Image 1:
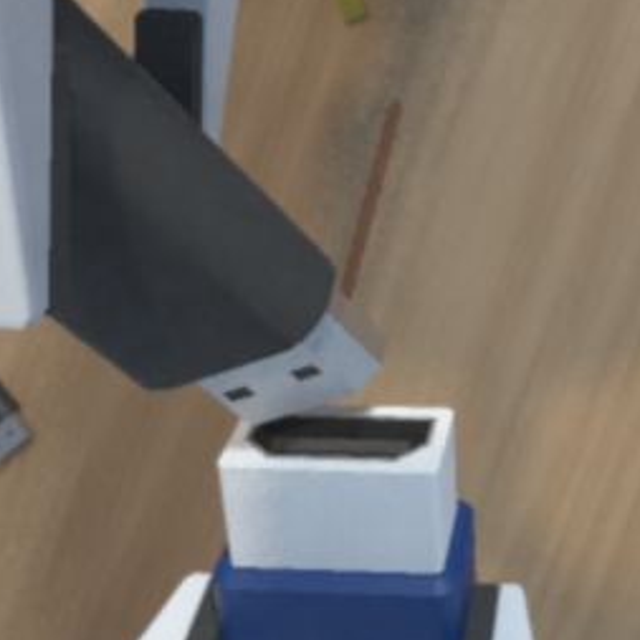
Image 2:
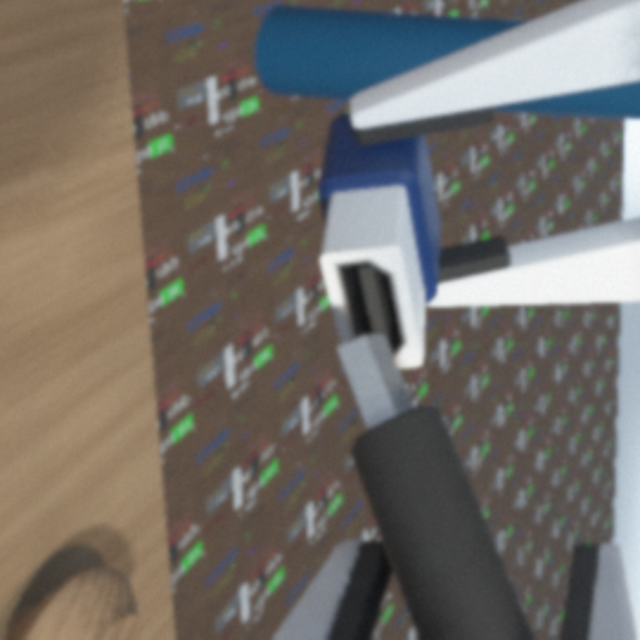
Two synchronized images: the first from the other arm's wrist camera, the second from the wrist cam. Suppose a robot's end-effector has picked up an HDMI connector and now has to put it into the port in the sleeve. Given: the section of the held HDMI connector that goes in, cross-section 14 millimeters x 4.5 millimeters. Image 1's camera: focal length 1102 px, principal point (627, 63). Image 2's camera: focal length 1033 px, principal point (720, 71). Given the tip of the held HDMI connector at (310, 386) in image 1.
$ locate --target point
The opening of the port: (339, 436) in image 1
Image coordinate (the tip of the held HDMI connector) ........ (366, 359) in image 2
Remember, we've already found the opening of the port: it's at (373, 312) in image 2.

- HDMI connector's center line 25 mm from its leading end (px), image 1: (90, 194)
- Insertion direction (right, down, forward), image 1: [-0.02, 0.93, 0.35]
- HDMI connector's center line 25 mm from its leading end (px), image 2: (459, 598)
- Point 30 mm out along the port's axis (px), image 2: (348, 578)
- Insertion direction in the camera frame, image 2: [-0.21, -0.52, 0.83]
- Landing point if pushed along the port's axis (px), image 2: (368, 329)
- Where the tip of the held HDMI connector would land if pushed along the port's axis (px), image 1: (314, 428)
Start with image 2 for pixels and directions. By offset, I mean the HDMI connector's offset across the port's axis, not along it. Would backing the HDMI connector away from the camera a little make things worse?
Yes
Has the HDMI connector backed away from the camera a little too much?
Yes
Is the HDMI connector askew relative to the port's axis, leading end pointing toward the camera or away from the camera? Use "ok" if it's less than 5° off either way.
Toward
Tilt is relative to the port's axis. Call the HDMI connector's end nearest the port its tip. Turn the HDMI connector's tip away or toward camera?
away
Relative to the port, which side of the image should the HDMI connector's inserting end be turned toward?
Right
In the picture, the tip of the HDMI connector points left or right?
left
